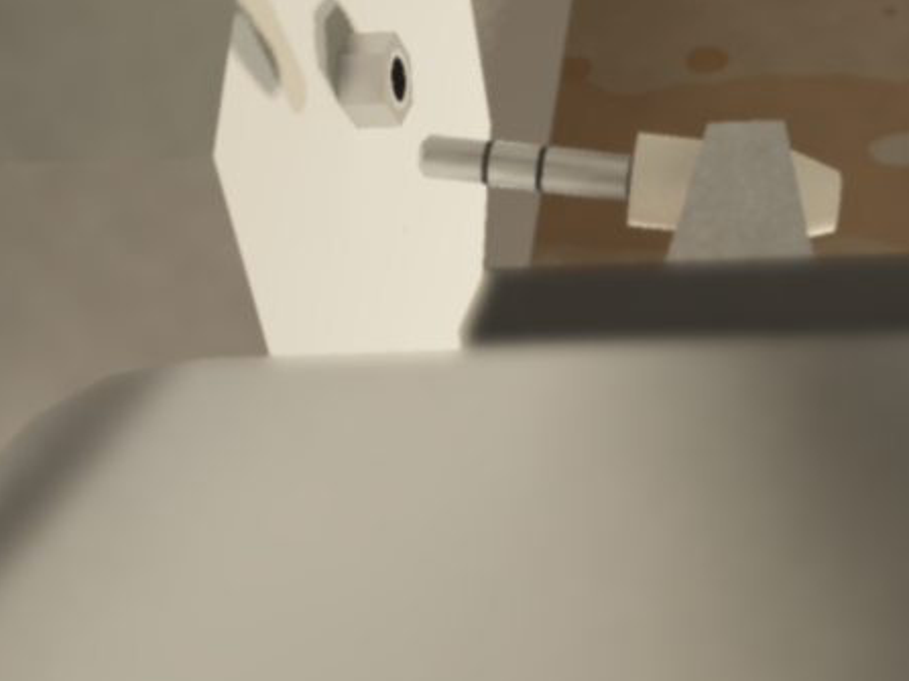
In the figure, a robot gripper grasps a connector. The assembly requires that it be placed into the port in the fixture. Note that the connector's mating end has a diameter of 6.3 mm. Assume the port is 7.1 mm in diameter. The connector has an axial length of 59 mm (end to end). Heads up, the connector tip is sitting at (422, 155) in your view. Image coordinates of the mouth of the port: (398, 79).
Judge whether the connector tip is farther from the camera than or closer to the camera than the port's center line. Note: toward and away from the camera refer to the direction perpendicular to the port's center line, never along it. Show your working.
Tip at (422, 155), port at (398, 79)
Gap along the axis ≈ 7.0 mm
Pushed straight in, it lands at (372, 157)
Its miss has a component of 29.8 px closer to the camera
Scale that way ≈ 2.41 px/mm
Offset = 29.8 / 2.41 = 12.4 mm
=> closer
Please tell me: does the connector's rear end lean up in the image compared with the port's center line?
no
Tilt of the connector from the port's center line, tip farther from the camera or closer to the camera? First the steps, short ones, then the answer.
If it were straight, the connector would be seen about 72° from end-on
It's seen about 76° from end-on
Its rear end leans 76 - 72 = 4° farther from the camera, so its tip points closer to the camera
=> closer
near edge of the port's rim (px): (390, 78)
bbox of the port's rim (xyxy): [390, 56, 406, 102]
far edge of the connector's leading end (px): (426, 154)
